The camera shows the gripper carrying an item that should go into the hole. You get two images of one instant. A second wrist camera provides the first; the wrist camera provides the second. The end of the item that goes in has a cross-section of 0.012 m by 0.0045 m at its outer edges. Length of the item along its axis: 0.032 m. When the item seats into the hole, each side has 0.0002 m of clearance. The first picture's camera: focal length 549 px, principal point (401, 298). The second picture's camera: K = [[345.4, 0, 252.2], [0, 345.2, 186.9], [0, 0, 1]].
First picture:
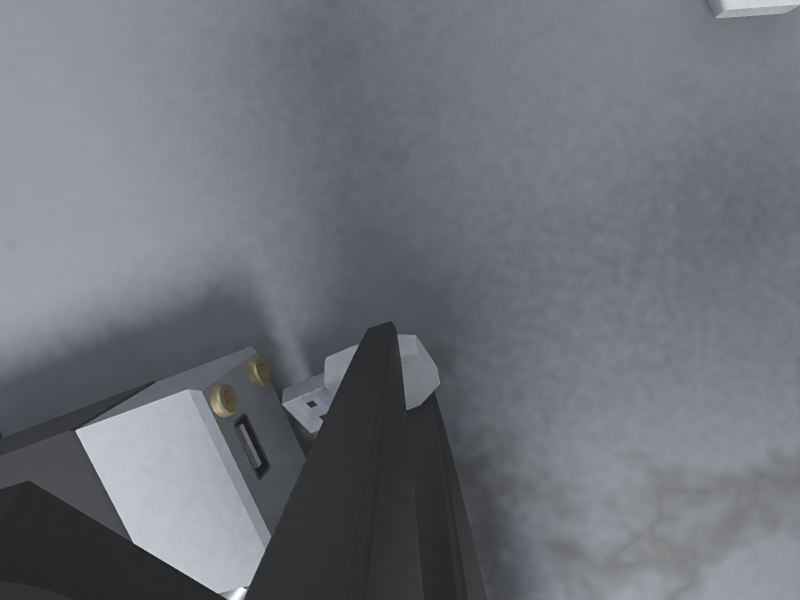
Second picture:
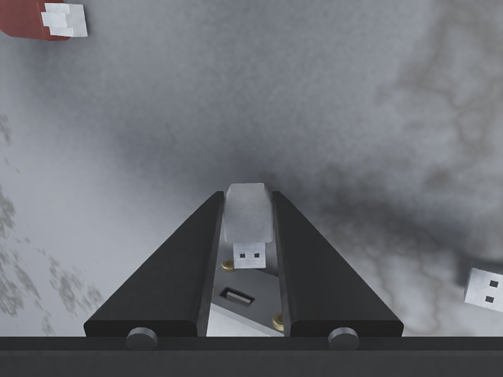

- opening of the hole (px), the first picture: (252, 446)
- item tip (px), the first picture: (296, 411)
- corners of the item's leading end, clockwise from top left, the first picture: (282, 388), (311, 418), (310, 434), (280, 404)
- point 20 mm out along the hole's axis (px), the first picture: (336, 419)
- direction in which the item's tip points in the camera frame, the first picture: [-0.90, 0.38, 0.22]
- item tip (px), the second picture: (250, 265)
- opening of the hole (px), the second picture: (237, 297)
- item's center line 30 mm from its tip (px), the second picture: (247, 192)
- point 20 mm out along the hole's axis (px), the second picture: (235, 250)
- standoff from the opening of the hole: 6.5 mm
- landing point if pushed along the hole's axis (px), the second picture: (250, 279)
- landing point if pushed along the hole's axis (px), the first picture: (272, 419)

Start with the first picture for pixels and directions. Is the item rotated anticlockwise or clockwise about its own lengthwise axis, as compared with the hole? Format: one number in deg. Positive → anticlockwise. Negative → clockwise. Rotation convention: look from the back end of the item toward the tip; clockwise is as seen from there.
30

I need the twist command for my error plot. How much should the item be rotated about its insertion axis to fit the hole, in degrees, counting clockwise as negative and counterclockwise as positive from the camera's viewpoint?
-30°

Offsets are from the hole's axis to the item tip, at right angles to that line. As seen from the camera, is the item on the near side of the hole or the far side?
far

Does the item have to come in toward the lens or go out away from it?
in

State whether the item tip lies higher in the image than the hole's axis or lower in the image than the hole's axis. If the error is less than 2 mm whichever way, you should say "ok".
higher

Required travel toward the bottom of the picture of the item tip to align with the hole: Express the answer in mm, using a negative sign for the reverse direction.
4.0

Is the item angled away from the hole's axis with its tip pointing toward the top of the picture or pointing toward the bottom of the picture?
down

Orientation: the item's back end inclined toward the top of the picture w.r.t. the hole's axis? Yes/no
yes
